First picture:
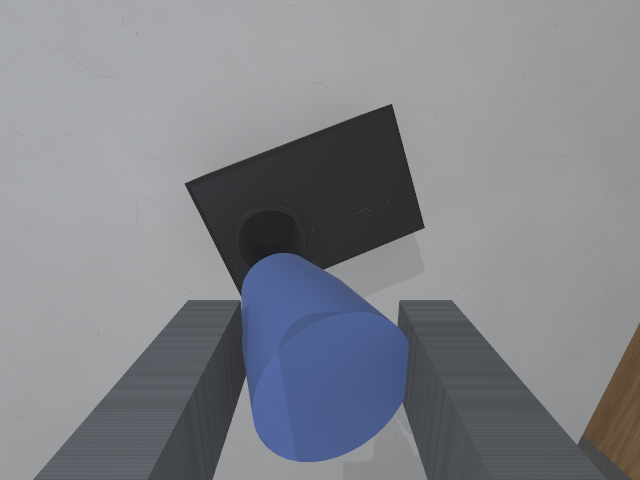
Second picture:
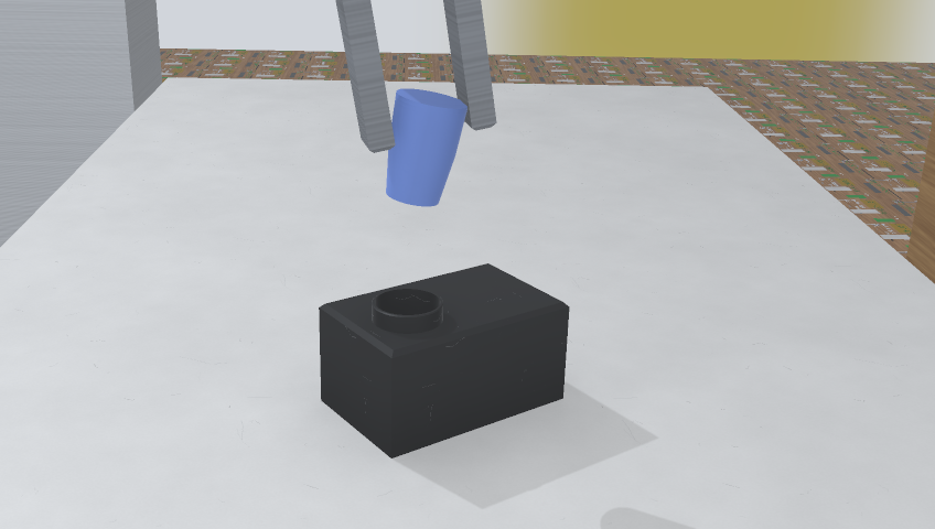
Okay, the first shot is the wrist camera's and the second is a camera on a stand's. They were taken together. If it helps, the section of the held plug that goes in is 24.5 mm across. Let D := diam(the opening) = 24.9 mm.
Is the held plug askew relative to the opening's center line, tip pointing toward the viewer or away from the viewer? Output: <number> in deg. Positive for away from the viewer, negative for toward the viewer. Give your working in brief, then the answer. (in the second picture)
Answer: If it were straight, the held plug would be seen about 72° from end-on
It's seen about 74° from end-on
Its rear end leans 74 - 72 = 2° away from the viewer, so its tip points toward the viewer
Final answer: -2

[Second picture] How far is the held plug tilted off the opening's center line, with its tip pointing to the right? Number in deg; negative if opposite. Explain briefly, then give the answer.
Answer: Tip at [412, 197]
30 mm back along its center line: [428, 118]
If it were straight, that would be at [413, 117]
The difference has a component of 15.2 px to the right
At about 2.81 px/mm, that's 15.2 / 2.81 = 5.4 mm
Its rear end leans asin(5.4 / 30) = 10° that way, so its tip points to the left
Final answer: -10

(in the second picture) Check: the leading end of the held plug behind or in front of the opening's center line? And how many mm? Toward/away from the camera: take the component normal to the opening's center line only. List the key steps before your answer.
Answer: The second picture: tip at [412, 197], opening at [407, 301]
The first picture: tip at [280, 289], opening at [271, 242]
Let g be the gap along the axis, d the offset away from the second picture's camera, and s the offset to the right in the second picture
s ≈ 1.5 mm
In the second picture it looks 38.2 mm out along the axis: 0.92 g + 0.4 d = 38.2
In the first picture it looks 12.1 mm out along the axis: 0.28 g - 0.92 d + 0.26 s = 12.1
Solving: g = 41.6 mm, d = -0.1 mm
Final answer: In front, 0.1 mm

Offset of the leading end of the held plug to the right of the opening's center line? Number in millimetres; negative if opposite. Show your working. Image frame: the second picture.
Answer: Tip at [412, 197], opening at [407, 301]
Gap along the axis ≈ 41.7 mm
Pushed straight in, it lands at [411, 301]
Its miss has a component of 3.8 px to the right
Scale that way ≈ 2.64 px/mm
Offset = 3.8 / 2.64 = 1.4 mm
Final answer: 1.4
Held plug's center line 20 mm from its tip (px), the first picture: [304, 330]
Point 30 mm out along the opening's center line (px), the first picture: [273, 271]
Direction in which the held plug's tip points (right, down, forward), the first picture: [-0.35, -0.27, 0.90]
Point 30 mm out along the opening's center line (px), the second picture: [408, 227]
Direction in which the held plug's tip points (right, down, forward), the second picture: [-0.21, 0.92, 0.33]
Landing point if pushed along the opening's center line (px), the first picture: [275, 243]
